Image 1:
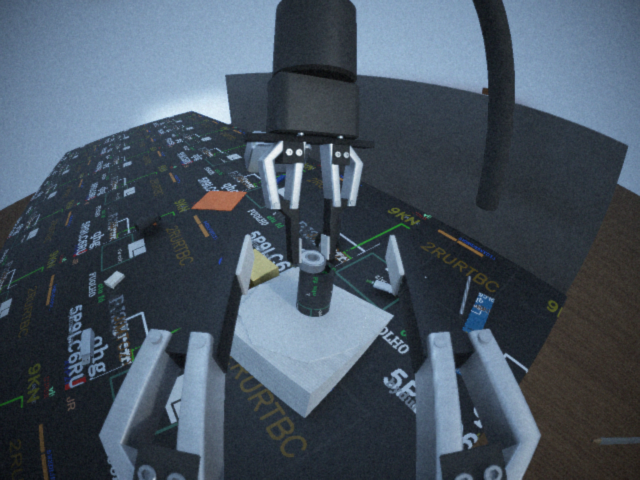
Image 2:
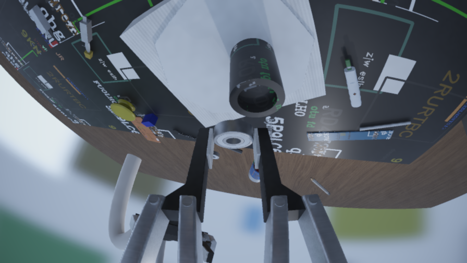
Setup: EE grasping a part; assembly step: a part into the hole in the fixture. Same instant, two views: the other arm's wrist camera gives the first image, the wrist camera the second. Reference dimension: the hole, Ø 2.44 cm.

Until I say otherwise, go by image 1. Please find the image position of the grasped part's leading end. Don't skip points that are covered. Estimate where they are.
[311, 264]

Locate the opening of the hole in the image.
[317, 268]

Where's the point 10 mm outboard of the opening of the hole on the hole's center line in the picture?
[319, 258]

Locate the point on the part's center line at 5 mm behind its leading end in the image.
[312, 260]

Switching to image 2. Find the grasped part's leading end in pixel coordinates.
[233, 129]

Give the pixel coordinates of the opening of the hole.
[257, 99]

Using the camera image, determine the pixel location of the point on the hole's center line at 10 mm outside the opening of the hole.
[258, 112]

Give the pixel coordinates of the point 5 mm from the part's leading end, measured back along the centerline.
[233, 136]

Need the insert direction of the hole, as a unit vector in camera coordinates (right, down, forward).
[0.00, -0.83, 0.56]

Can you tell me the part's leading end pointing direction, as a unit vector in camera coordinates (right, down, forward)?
[0.01, -0.89, 0.46]

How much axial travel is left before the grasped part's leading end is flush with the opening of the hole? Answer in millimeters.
12.9 mm

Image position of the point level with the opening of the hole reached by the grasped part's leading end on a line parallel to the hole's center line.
[233, 113]

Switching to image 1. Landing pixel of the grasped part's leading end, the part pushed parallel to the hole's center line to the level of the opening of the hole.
[309, 277]

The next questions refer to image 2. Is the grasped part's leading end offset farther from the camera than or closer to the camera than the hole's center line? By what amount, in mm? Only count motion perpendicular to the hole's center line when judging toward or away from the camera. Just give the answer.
Farther, 11.9 mm

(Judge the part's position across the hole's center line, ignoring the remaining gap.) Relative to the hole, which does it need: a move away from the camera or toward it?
toward

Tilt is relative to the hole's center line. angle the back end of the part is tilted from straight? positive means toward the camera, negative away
-7°

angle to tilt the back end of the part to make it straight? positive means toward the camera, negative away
+7°

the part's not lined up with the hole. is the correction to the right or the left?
to the right

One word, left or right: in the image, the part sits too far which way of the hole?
left
